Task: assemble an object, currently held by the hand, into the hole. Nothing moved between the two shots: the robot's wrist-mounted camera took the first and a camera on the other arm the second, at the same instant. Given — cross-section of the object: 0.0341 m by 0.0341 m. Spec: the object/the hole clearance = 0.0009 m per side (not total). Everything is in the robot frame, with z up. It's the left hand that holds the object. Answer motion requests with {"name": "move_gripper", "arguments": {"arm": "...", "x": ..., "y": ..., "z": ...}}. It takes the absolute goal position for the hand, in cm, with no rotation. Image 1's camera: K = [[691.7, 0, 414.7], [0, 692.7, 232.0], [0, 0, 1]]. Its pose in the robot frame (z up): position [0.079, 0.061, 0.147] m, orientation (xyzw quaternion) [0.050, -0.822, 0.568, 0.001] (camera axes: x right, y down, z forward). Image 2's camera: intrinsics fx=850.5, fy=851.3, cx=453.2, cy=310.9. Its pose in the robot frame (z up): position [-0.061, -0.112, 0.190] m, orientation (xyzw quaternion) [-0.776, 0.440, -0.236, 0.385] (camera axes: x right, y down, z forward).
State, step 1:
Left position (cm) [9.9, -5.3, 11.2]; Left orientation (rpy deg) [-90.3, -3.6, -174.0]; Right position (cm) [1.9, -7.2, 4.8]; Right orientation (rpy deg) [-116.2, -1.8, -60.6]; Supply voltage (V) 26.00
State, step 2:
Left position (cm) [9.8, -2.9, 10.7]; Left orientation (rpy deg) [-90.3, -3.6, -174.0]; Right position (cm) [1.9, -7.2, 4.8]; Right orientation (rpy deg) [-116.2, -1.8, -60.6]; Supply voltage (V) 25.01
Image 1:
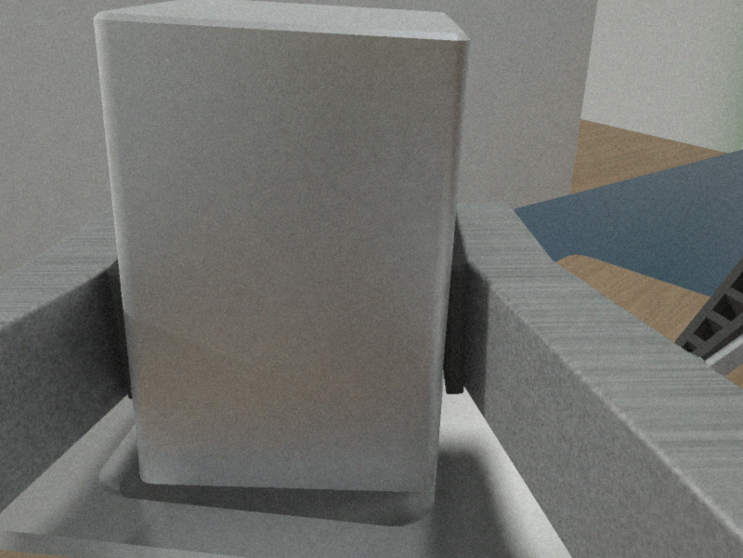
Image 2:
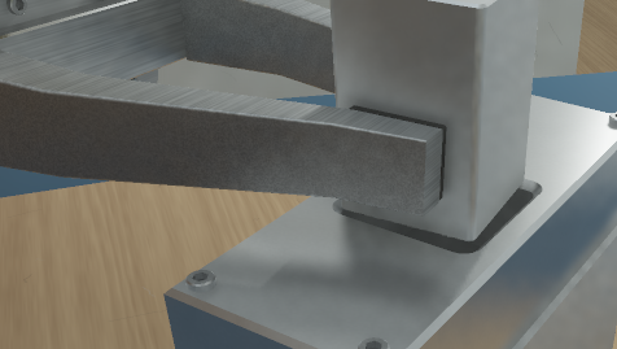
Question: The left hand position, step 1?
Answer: [9.9, -5.3, 11.2]
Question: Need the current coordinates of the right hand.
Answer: [1.9, -7.2, 4.8]
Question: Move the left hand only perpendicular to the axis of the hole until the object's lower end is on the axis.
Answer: {"name": "move_gripper", "arguments": {"arm": "left", "x": 9.9, "y": -3.0, "z": 10.7}}
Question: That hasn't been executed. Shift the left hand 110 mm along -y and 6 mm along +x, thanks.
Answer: {"name": "move_gripper", "arguments": {"arm": "left", "x": 10.4, "y": -13.9, "z": 10.7}}
